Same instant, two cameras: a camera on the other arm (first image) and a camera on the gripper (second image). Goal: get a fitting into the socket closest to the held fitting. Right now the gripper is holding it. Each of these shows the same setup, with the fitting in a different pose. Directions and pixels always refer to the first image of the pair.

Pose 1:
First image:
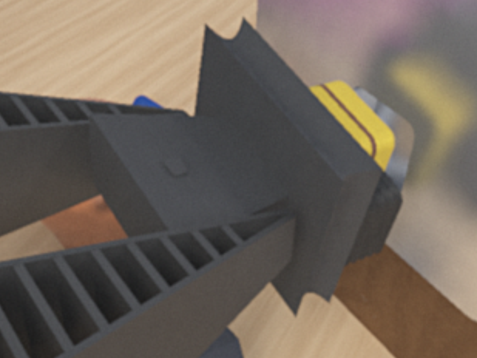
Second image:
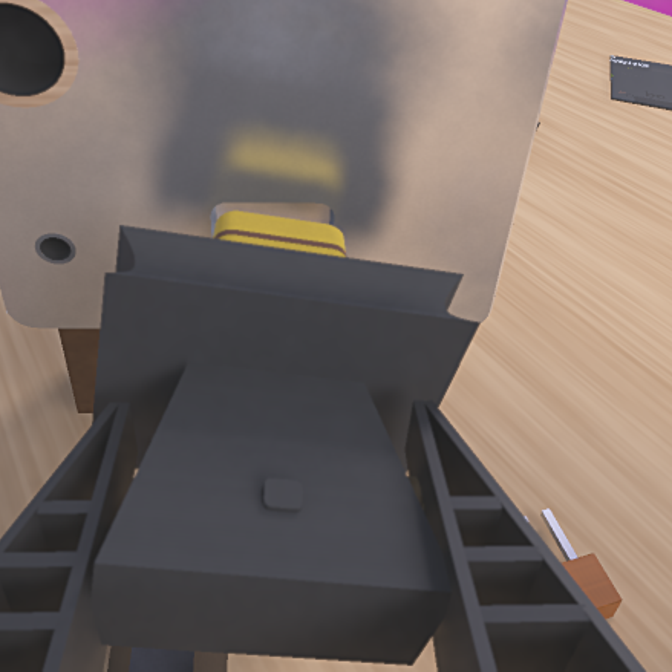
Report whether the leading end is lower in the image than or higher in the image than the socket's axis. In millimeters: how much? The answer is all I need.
2.4 mm higher
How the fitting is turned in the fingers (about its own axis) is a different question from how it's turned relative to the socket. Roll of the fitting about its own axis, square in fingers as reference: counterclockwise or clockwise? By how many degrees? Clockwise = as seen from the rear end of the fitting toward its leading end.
10.6° clockwise
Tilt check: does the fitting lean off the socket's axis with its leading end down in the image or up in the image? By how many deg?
0.2° up

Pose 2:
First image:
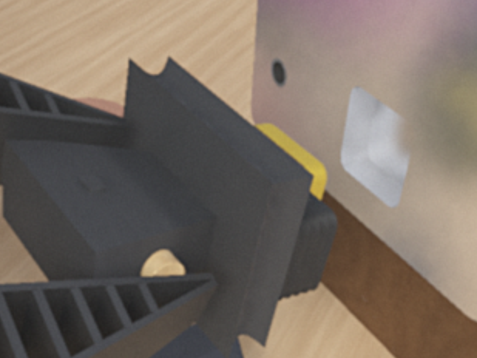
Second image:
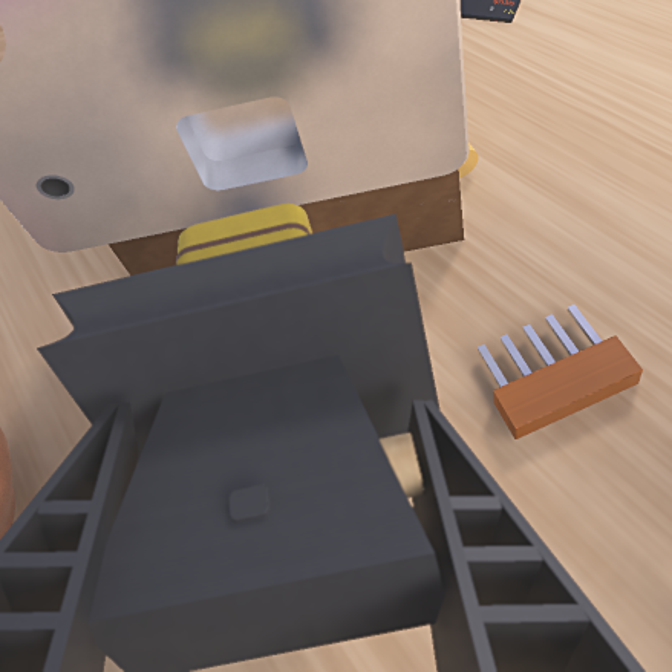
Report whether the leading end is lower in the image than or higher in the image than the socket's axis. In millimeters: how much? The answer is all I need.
3.3 mm lower
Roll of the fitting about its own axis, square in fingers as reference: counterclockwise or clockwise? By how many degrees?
14.6° counterclockwise
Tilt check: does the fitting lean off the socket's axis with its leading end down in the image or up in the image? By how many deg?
5.5° down

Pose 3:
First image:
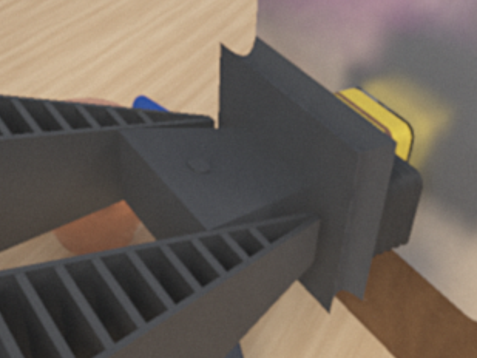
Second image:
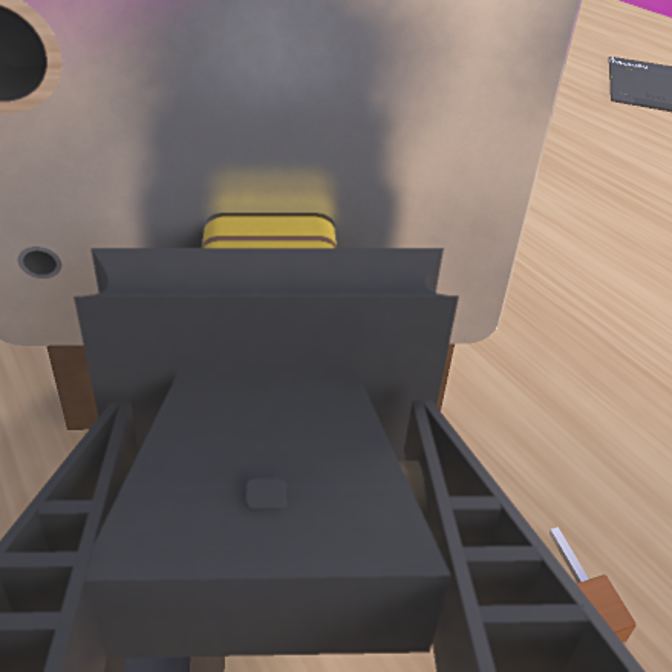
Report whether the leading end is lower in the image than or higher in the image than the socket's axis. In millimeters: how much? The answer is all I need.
0.0 mm
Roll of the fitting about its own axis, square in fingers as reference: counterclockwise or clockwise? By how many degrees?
0.0°
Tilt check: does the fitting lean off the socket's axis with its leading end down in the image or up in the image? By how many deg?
0.0°

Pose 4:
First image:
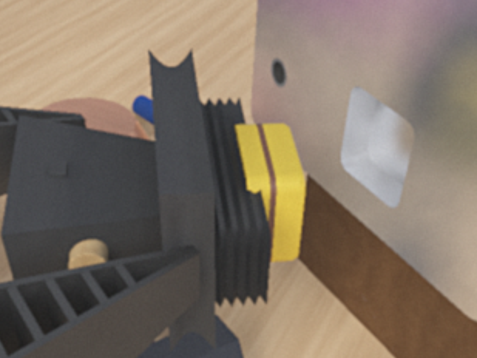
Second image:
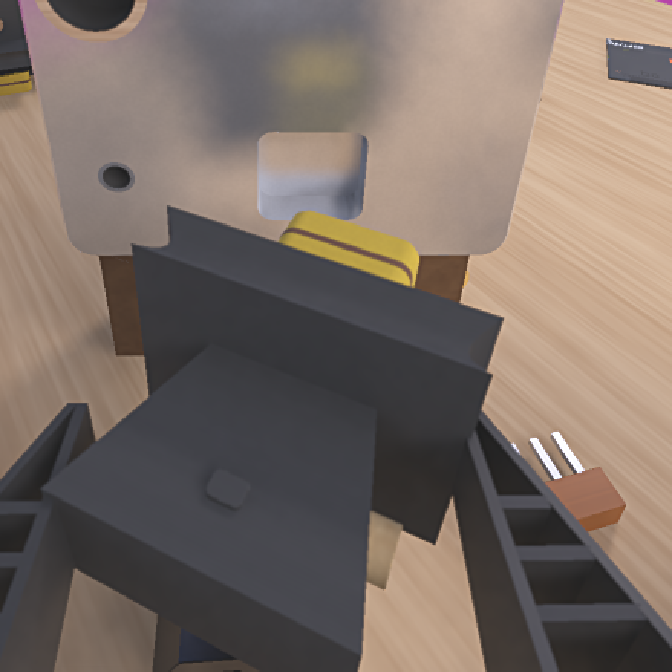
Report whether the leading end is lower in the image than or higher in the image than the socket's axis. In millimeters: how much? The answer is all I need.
4.7 mm lower
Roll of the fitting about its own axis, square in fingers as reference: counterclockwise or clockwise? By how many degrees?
1.7° clockwise
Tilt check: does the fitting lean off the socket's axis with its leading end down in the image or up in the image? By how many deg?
14.1° down

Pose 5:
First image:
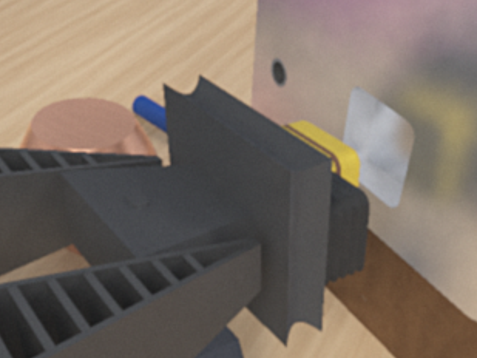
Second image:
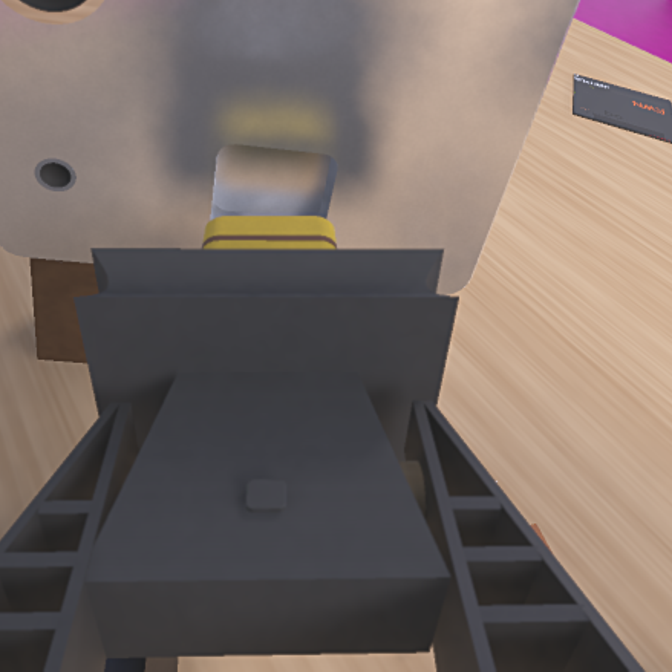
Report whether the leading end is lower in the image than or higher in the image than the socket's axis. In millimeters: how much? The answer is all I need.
4.2 mm lower
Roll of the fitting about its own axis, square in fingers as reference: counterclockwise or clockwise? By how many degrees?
0.0°
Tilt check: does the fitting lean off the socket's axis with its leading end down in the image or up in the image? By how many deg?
0.0°
